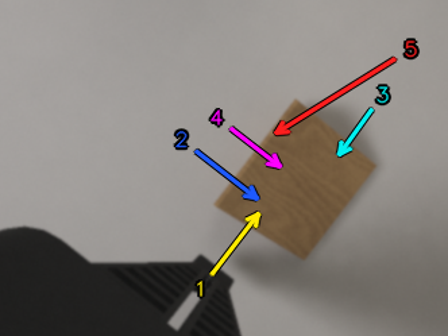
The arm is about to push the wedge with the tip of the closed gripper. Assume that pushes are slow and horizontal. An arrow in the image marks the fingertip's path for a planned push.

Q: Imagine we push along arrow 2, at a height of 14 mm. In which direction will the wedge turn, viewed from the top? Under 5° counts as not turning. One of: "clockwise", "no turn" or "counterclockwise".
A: counterclockwise
